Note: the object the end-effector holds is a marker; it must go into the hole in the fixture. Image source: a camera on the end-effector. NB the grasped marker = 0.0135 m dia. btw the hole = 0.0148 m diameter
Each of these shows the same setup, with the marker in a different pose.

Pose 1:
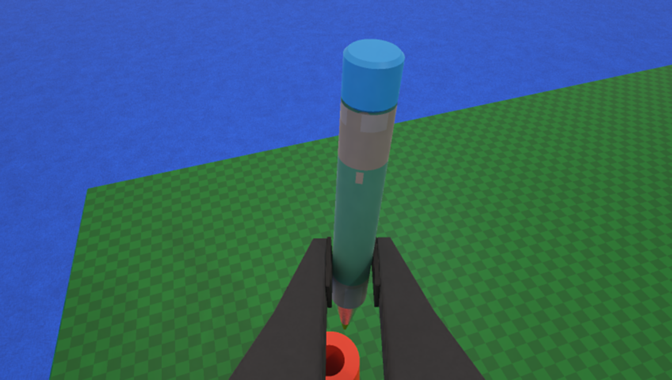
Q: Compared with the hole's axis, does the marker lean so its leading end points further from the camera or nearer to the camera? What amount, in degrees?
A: Further, 0.5°
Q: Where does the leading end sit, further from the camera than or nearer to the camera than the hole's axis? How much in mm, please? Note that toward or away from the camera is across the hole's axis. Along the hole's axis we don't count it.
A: Further, 1.7 mm
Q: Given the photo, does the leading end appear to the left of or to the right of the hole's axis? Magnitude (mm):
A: Right, 8.0 mm
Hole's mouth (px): [328, 360]
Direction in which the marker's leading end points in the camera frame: [-0.05, 0.73, 0.68]

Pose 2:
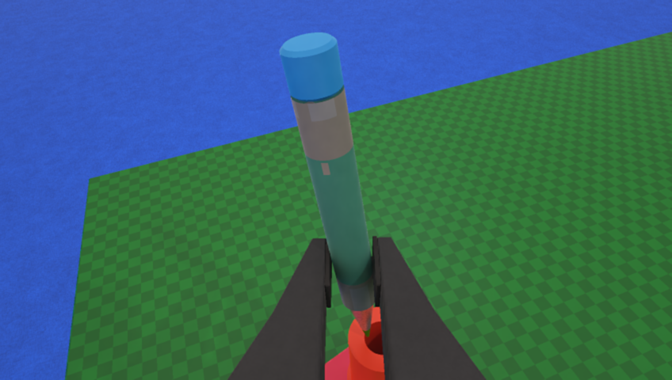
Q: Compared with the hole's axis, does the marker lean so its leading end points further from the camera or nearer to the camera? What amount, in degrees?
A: Nearer, 5.0°
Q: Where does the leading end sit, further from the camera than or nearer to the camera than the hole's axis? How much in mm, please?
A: Nearer, 0.5 mm
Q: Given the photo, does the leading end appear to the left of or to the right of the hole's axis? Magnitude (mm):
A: Left, 6.0 mm
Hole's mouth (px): [381, 337]
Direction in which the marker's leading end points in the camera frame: [0.15, 0.77, 0.62]

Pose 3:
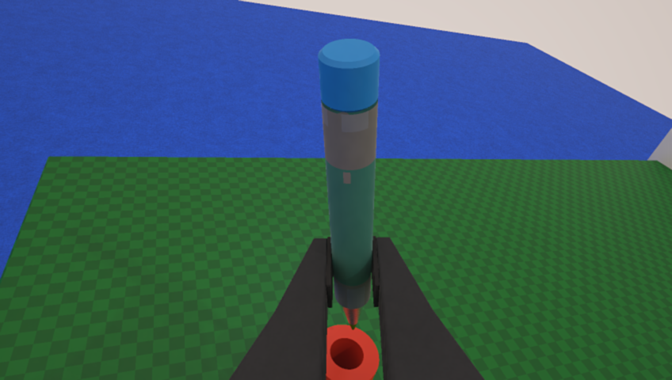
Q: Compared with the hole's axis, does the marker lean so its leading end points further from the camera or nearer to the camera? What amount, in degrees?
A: Further, 12.0°
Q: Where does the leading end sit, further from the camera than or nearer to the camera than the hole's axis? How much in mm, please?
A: Further, 5.0 mm
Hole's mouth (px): [346, 353]
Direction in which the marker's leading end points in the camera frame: [0.03, 0.73, 0.68]

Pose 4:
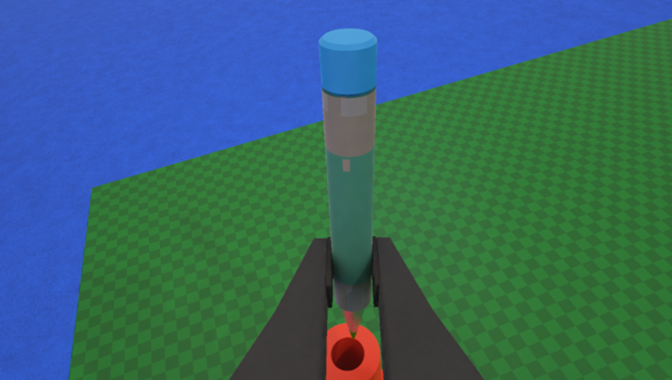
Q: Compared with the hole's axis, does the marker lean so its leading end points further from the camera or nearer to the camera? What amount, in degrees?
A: Nearer, 7.4°
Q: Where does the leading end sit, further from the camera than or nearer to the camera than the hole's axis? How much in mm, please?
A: Further, 0.4 mm
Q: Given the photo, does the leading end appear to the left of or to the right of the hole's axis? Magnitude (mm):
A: Right, 3.7 mm
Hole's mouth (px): [347, 353]
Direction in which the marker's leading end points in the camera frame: [0.03, 0.79, 0.61]

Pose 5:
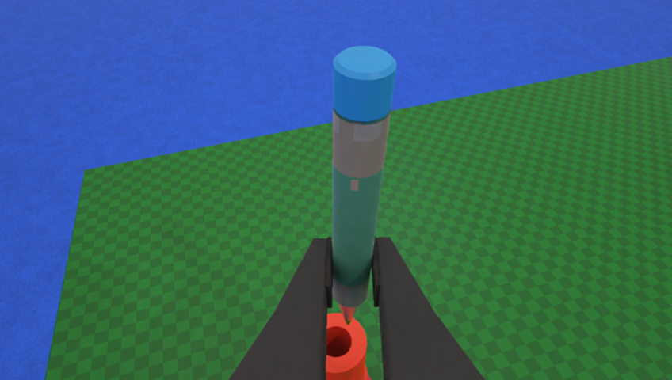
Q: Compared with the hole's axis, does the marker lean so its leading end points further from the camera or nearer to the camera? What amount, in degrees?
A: Further, 1.5°
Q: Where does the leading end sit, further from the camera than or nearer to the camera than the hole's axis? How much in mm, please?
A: Nearer, 0.4 mm
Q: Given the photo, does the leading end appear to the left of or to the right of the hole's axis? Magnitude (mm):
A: Right, 5.4 mm
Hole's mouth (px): [335, 341]
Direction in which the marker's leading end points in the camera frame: [-0.02, 0.69, 0.72]

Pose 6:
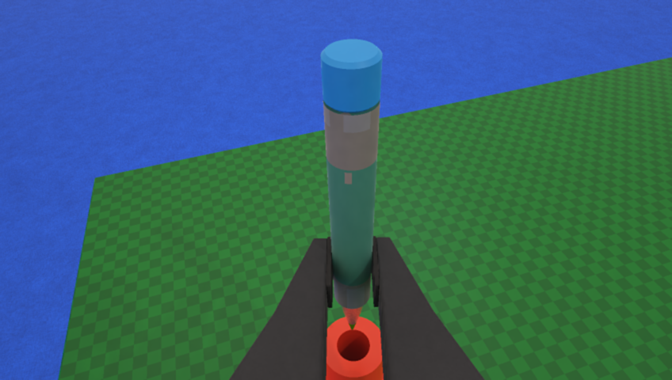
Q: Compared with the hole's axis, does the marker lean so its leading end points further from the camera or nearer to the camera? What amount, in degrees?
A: 0.0°
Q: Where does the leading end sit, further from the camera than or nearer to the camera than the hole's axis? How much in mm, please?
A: Further, 0.5 mm
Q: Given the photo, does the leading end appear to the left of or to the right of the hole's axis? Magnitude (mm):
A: Left, 0.3 mm
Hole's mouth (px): [353, 345]
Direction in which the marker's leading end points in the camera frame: [0.02, 0.73, 0.69]

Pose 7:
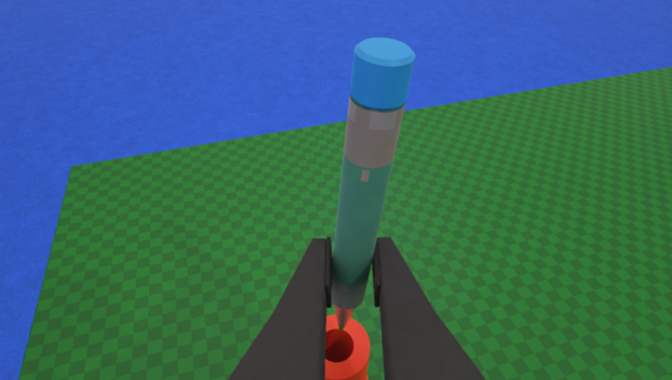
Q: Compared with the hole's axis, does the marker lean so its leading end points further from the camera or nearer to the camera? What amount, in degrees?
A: Nearer, 0.6°
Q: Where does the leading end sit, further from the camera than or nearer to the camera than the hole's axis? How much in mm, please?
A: Further, 4.7 mm
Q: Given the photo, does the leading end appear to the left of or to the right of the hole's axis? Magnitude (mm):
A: Right, 1.7 mm
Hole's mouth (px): [336, 345]
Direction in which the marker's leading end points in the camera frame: [-0.08, 0.74, 0.67]

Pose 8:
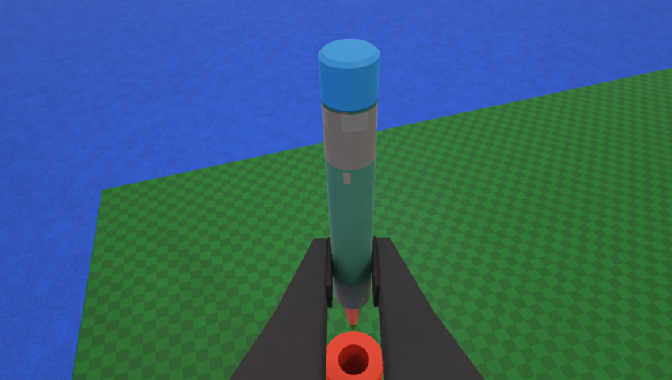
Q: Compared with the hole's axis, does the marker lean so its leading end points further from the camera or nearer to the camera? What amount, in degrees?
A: 0.0°
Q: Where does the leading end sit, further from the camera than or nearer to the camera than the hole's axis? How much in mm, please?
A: 0.0 mm
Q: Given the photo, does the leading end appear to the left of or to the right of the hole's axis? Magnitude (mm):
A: 0.0 mm
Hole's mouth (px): [353, 359]
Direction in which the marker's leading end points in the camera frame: [0.03, 0.73, 0.68]
